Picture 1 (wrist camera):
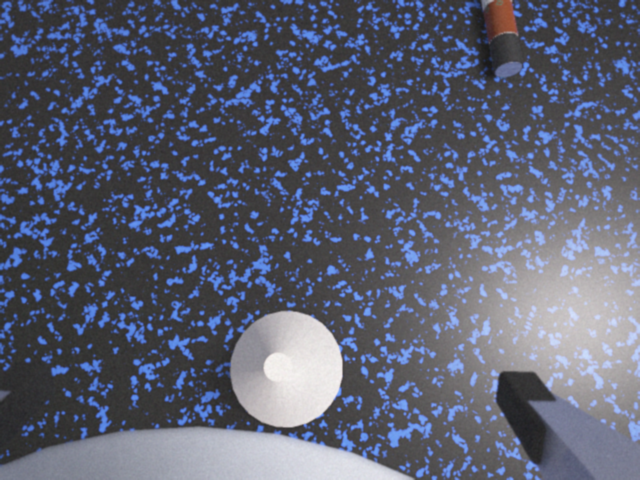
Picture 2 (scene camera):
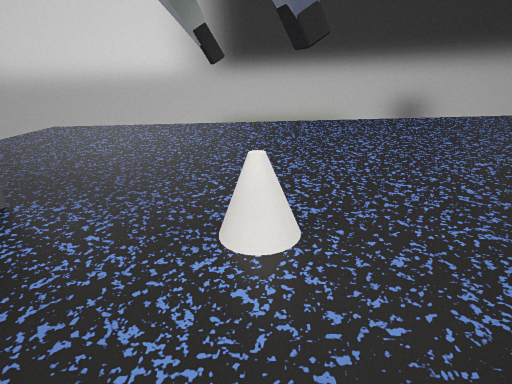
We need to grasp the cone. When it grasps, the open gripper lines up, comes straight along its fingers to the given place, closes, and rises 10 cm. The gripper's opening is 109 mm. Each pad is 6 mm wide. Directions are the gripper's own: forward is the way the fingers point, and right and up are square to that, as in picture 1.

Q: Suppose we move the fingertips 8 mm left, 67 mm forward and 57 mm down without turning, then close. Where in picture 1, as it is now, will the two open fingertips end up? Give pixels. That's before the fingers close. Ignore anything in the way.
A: [136, 414] and [403, 419]

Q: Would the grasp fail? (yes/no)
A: yes

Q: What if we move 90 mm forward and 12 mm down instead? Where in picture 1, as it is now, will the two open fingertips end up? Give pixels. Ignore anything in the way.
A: [168, 290] and [420, 295]

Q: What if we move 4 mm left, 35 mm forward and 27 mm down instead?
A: [105, 393] and [437, 400]

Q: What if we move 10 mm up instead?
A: [49, 341] and [500, 350]

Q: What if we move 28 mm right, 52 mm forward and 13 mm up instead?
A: [211, 266] and [529, 272]
